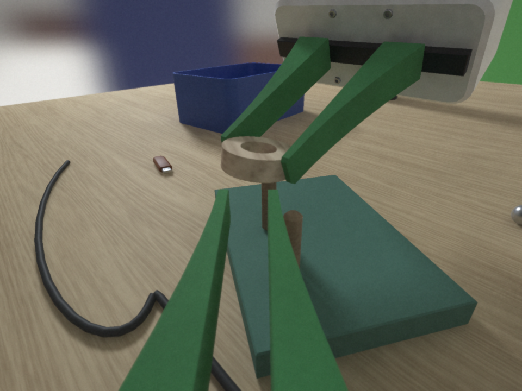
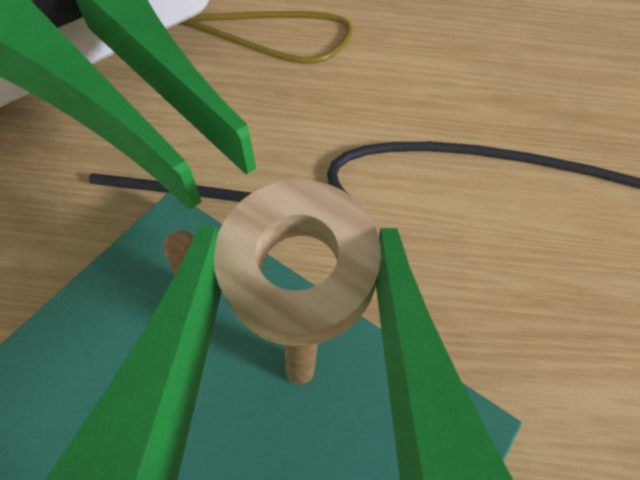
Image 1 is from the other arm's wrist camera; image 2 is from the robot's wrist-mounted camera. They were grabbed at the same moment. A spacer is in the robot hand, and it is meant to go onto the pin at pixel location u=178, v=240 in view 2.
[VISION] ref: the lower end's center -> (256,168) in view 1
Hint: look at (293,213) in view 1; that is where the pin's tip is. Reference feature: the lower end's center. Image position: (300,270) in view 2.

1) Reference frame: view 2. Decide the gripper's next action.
Swing the spacer's back end 5.4° right and 5.2° away from the camera, pivoting on its lower end. Shift the spacer 27.6 mm left and 19.0 mm away from the camera. Then push it straight on.
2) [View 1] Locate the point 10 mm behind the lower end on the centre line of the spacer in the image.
(258,149)
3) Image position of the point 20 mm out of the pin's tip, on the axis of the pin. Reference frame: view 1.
(294,170)
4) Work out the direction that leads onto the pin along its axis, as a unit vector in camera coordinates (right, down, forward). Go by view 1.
[0.02, 0.88, 0.48]
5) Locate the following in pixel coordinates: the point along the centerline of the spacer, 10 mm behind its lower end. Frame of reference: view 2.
(297,252)
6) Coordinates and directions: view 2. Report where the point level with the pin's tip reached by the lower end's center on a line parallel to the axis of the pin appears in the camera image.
(299,286)
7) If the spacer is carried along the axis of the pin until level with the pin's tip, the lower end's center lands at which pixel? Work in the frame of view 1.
(256,183)
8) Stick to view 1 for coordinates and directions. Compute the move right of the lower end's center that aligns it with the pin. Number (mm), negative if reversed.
16.9
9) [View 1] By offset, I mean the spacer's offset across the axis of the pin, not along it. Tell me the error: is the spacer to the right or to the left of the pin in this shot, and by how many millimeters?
To the left, 16.9 millimeters
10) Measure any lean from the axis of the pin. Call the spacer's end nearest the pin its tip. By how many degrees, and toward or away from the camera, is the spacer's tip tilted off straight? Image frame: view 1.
2.4 degrees, toward the camera.
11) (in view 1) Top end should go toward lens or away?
toward
